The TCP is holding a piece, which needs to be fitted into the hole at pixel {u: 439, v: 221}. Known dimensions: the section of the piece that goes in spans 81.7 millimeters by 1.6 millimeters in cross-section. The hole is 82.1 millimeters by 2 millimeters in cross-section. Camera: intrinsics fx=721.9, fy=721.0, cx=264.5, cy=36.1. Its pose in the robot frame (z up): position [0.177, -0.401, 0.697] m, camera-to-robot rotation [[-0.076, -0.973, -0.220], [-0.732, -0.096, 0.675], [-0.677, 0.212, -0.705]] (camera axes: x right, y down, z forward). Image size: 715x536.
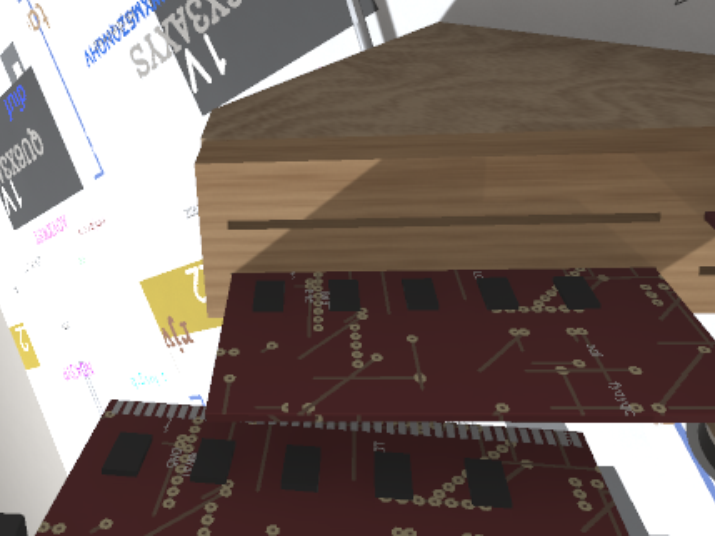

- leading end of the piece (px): (336, 418)
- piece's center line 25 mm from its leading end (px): (329, 532)
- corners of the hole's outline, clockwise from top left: (234, 220), (652, 212), (651, 222), (235, 229)
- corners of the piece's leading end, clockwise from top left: (121, 399), (570, 430), (570, 439), (121, 407)
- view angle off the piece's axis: 35°
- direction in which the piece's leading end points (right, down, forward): [0.13, -0.12, 0.98]
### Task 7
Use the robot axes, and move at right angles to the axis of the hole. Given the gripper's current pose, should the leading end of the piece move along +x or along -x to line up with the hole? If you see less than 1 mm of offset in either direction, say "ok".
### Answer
+x
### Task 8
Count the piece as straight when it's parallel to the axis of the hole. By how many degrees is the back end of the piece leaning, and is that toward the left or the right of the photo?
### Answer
3°, toward the left.
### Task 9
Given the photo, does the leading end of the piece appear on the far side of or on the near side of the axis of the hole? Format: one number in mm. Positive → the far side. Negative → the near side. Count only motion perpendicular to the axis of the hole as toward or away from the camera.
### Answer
23.0
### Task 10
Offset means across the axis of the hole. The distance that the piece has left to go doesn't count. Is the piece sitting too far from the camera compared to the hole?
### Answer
Yes
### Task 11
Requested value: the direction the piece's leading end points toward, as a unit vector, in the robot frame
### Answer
[-0.11, 0.58, -0.81]
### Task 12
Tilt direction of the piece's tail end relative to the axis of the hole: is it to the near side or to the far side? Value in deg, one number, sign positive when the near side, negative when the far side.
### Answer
8
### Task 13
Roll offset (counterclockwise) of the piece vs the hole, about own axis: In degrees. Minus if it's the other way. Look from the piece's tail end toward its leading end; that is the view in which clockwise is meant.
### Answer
-1
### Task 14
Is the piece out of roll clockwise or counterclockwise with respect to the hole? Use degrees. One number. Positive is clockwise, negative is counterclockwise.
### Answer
1
